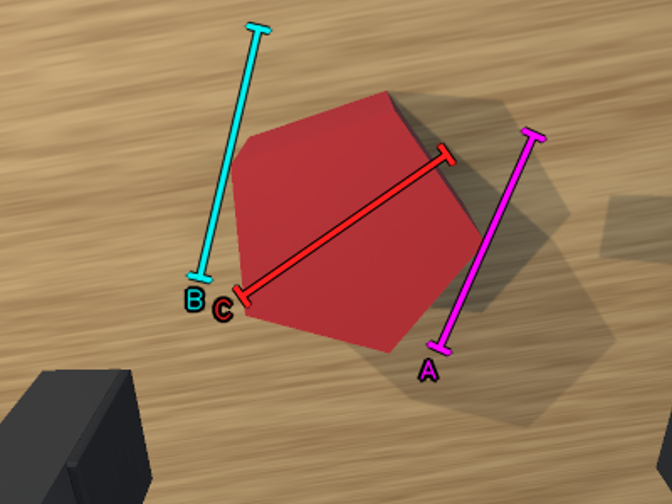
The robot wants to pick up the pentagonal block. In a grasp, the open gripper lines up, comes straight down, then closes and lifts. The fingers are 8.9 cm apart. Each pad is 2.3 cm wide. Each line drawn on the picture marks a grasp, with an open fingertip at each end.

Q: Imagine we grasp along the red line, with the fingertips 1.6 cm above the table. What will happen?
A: It's held firmly, and lifts cleanly.
